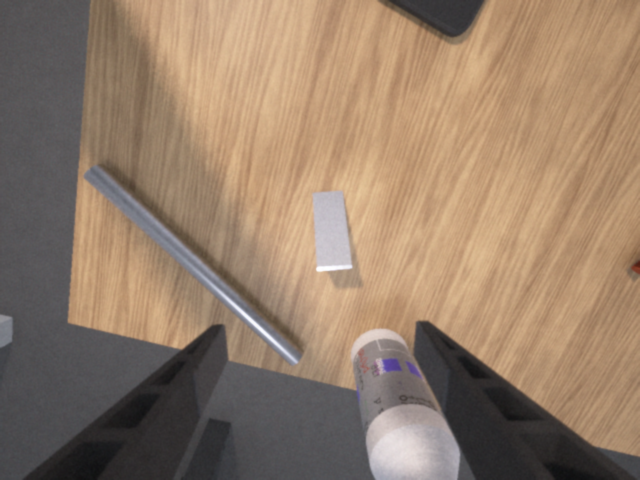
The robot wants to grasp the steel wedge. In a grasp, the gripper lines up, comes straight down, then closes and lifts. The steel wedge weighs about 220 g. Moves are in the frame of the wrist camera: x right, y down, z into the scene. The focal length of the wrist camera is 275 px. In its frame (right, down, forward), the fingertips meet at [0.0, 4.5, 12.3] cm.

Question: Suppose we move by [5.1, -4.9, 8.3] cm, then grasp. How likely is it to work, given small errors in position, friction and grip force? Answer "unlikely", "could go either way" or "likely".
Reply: unlikely

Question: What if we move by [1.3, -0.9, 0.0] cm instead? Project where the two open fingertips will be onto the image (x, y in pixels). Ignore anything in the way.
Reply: [255, 321] and [442, 317]

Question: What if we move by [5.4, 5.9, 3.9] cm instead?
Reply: [341, 417] and [484, 414]
